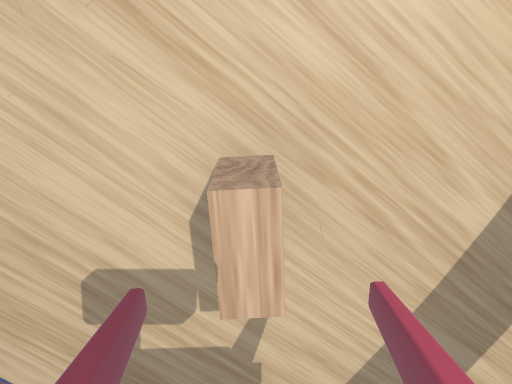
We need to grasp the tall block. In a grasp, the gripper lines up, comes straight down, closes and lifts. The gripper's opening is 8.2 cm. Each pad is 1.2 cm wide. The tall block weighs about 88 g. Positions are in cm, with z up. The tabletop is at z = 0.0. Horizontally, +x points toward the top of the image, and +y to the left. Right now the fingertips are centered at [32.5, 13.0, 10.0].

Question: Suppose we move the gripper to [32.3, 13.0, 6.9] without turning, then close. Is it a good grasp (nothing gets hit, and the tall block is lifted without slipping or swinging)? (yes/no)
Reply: no

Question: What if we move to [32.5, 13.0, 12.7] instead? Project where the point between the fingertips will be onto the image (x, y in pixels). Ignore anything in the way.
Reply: [259, 354]

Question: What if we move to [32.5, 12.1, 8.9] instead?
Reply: [277, 279]

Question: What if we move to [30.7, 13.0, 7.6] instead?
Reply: [256, 296]

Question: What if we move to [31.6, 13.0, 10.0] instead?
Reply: [257, 316]

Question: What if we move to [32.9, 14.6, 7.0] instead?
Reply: [219, 248]

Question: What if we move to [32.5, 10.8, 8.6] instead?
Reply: [311, 274]

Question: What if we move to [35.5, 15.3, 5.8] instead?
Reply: [205, 185]
